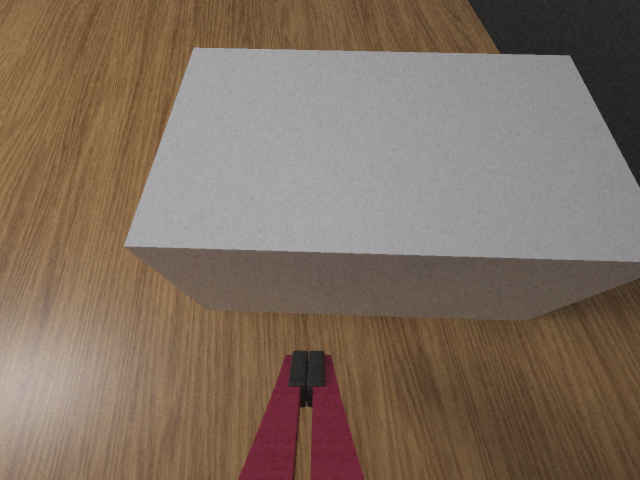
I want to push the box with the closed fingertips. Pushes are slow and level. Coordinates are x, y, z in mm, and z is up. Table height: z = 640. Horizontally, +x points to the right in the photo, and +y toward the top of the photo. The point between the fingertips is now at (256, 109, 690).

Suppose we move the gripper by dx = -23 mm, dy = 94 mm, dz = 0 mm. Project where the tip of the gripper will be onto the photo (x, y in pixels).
(268, 173)

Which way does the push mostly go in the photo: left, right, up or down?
up

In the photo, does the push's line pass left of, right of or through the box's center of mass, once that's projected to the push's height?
Left of it

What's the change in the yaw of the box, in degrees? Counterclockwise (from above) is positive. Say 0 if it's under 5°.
-30
